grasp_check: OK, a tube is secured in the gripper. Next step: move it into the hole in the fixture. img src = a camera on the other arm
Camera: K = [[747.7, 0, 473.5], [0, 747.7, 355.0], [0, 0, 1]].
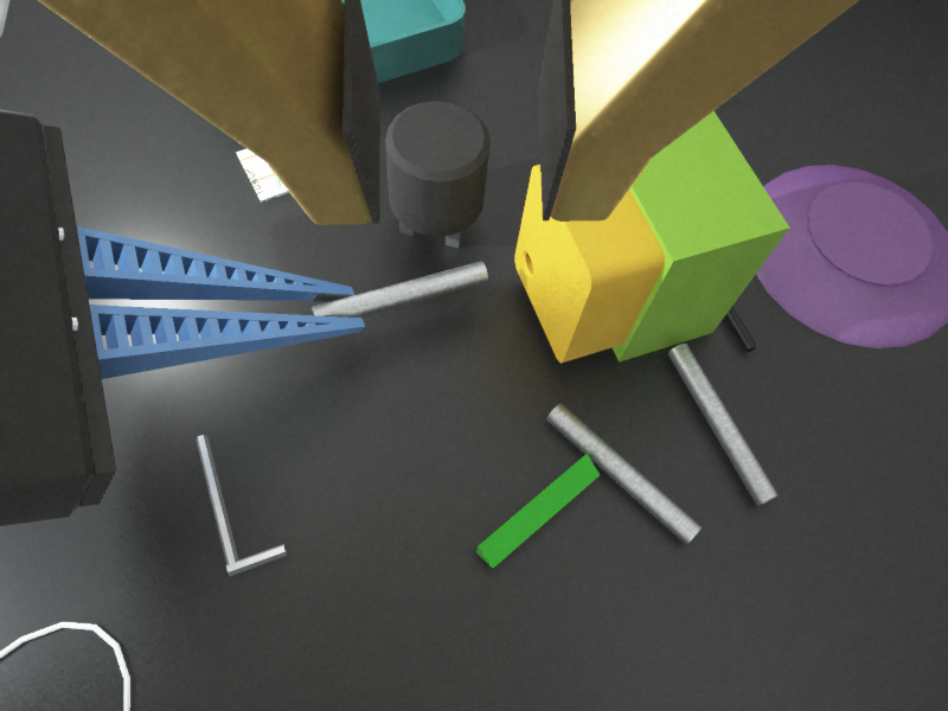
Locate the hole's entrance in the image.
(527, 264)

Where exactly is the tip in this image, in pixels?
(484, 271)

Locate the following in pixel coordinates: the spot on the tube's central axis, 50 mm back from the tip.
(369, 303)

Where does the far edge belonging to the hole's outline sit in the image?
(524, 264)

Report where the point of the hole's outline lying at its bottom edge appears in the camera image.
(530, 275)

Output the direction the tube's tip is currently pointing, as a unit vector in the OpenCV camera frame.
[0.94, -0.28, 0.20]

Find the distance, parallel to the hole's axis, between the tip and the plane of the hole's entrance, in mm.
18.5 mm

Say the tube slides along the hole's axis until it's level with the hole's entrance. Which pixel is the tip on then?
(524, 260)

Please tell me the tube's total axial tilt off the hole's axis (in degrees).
0°
